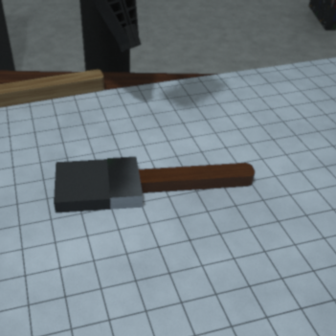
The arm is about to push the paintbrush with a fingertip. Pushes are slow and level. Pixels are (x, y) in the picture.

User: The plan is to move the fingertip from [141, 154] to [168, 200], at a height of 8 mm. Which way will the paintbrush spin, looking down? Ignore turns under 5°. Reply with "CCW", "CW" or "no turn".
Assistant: CW
